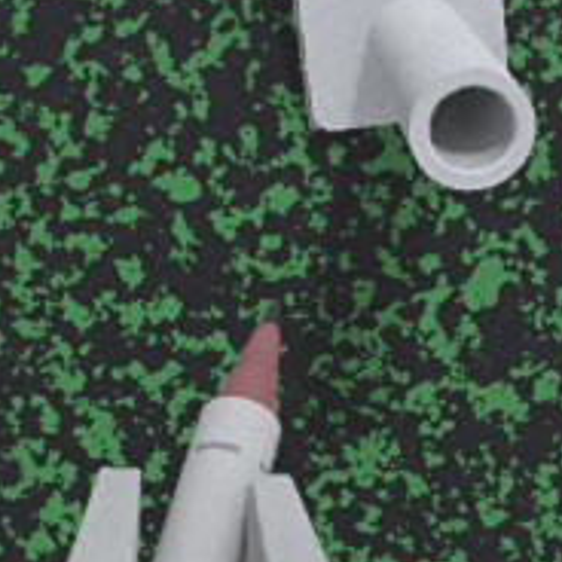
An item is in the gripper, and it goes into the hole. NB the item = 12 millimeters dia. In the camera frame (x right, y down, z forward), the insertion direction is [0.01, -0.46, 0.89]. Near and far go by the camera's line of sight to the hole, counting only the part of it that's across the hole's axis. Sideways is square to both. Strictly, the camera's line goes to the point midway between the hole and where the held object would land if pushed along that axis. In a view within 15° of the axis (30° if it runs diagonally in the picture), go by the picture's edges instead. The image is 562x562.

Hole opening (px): (472,129)
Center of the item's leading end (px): (276,301)
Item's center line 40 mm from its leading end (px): (216,502)
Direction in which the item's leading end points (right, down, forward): [0.25, -0.72, 0.64]
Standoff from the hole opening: 10.9 mm
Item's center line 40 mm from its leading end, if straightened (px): (293,430)
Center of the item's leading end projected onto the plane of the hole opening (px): (273,273)
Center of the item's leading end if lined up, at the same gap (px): (486,151)
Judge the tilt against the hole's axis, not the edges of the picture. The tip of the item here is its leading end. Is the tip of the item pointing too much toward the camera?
Yes
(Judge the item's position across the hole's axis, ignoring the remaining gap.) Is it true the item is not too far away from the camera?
No
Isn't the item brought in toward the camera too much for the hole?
No
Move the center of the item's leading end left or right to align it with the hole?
Right
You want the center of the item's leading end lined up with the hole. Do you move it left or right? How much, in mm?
Right, 38.8 mm
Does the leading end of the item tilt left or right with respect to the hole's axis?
Right
